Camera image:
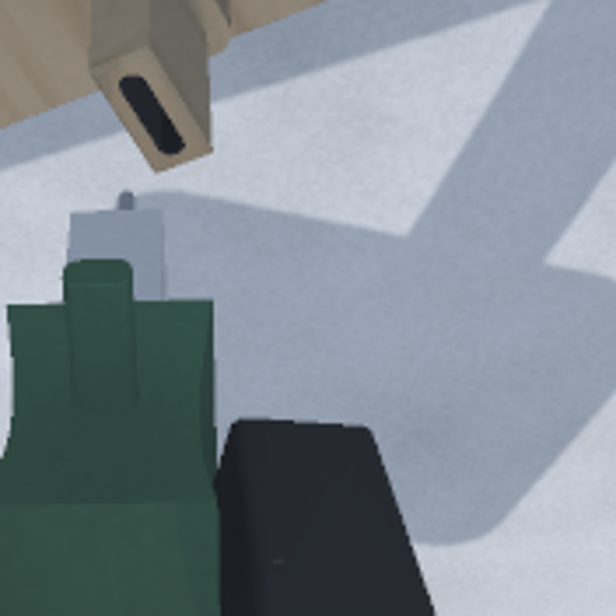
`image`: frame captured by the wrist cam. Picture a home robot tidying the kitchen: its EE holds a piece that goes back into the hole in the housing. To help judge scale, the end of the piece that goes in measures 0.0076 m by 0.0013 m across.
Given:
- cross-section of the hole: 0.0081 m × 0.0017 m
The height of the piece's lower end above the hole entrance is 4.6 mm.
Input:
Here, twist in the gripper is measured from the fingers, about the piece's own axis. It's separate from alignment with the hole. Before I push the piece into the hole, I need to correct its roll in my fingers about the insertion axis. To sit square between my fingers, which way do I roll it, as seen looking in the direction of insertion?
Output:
Clockwise
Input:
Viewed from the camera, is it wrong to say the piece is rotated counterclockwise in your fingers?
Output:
No
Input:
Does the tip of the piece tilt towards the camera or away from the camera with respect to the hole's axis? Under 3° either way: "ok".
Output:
away
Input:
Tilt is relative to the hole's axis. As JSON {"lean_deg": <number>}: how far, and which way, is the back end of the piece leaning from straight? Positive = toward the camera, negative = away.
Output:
{"lean_deg": 12}
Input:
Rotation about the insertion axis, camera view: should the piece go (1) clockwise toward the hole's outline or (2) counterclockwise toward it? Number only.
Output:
2
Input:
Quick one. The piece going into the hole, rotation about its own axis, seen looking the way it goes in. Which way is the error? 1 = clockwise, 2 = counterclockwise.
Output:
1
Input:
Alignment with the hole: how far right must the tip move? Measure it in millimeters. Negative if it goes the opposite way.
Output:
1.7
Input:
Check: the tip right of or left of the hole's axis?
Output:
left
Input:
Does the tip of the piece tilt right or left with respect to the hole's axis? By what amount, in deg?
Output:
1° right
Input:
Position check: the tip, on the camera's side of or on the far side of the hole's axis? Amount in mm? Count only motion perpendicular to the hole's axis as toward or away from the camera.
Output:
6.5 mm to the far side
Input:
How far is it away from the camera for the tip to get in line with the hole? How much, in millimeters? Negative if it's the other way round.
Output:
-6.5
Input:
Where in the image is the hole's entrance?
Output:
[152, 115]
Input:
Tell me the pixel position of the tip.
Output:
[129, 221]
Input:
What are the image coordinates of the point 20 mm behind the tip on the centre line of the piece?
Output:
[121, 377]
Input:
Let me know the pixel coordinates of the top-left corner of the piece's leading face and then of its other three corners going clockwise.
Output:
[121, 191], [133, 190], [136, 251], [125, 252]
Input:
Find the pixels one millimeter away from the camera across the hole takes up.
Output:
10.4
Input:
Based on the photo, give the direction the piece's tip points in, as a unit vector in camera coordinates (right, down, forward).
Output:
[0.08, -0.45, 0.89]
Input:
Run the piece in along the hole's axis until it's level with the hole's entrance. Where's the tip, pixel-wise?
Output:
[129, 180]
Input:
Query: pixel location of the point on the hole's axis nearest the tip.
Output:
[152, 155]
